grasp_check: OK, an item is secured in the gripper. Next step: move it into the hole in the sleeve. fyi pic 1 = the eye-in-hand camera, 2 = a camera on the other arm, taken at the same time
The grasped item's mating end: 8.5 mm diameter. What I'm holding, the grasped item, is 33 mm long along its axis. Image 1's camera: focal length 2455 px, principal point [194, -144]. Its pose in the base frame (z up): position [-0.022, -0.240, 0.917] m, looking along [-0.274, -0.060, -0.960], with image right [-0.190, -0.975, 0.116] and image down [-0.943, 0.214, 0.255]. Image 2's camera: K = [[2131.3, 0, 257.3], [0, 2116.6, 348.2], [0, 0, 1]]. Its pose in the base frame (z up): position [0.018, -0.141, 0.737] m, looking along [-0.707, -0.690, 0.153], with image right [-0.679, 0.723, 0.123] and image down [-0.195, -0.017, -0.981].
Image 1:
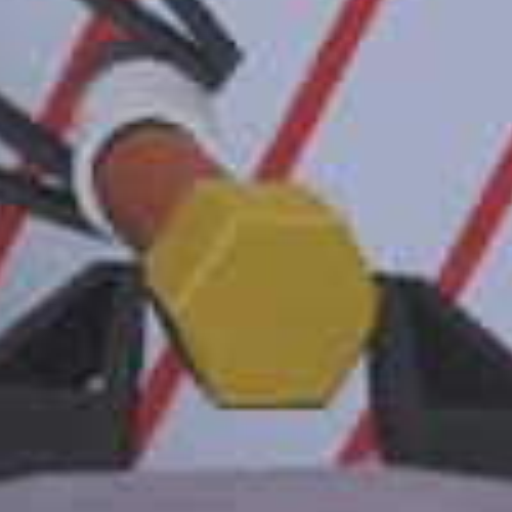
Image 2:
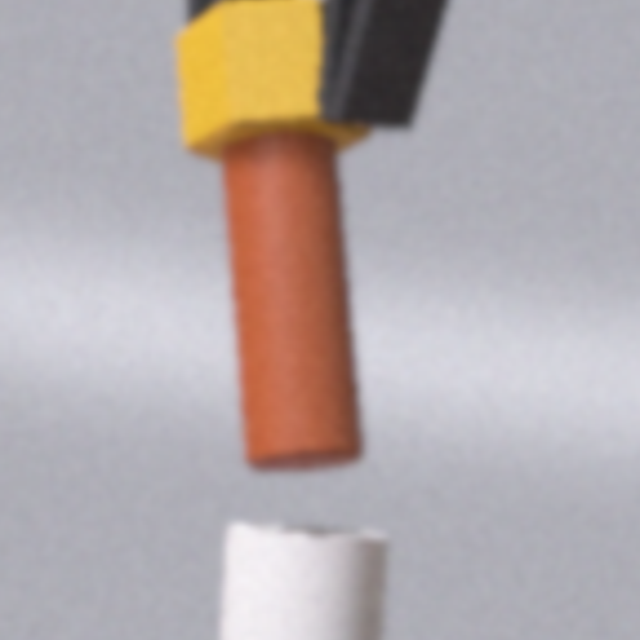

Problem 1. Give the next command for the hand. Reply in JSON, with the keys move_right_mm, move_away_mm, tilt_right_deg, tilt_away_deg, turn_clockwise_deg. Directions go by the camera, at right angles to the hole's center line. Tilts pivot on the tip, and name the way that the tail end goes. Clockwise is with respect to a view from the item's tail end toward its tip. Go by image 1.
{"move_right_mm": 0.0, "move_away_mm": 0.6, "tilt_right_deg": -12, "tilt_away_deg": 0, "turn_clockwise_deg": 0}
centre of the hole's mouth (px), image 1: [149, 175]
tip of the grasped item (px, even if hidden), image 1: [151, 184]
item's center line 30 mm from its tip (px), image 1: [268, 300]
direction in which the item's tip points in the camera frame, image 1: [-0.25, -0.11, 0.96]
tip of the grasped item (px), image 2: [305, 465]
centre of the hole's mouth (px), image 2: [308, 531]
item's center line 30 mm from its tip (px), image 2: [271, 60]
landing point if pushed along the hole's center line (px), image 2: [302, 531]
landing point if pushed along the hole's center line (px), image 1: [148, 167]
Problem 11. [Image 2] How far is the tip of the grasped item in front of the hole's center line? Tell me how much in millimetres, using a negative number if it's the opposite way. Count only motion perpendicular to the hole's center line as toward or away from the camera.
0
